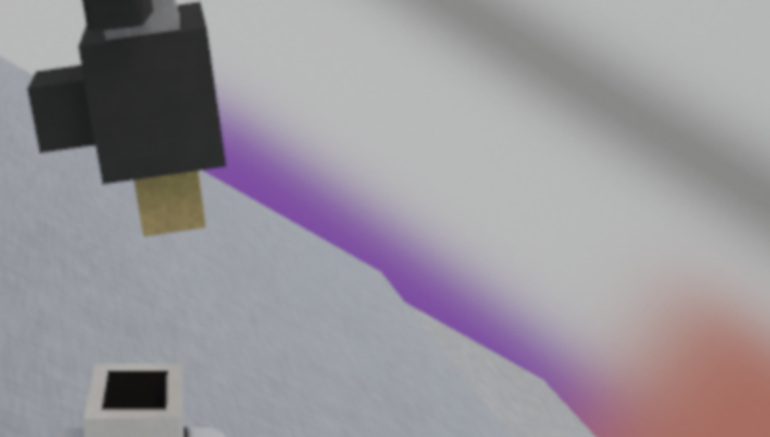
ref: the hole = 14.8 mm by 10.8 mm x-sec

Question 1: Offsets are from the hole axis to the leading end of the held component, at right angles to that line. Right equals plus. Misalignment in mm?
6.7 mm
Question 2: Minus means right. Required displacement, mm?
6.7 mm
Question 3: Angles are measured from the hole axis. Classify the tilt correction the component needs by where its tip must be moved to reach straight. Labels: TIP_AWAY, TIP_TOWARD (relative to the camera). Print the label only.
TIP_TOWARD
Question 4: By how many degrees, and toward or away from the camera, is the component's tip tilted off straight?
7 degrees, away from the camera.
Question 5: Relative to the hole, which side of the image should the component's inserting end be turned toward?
Left
